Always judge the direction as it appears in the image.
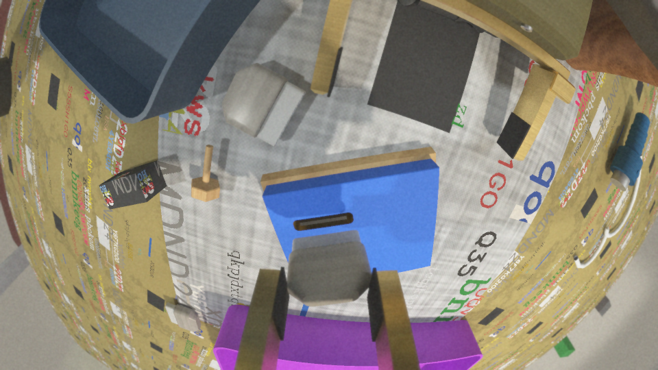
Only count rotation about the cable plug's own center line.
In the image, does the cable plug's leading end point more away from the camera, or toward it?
Away

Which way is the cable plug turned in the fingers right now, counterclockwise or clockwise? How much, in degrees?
8° counterclockwise
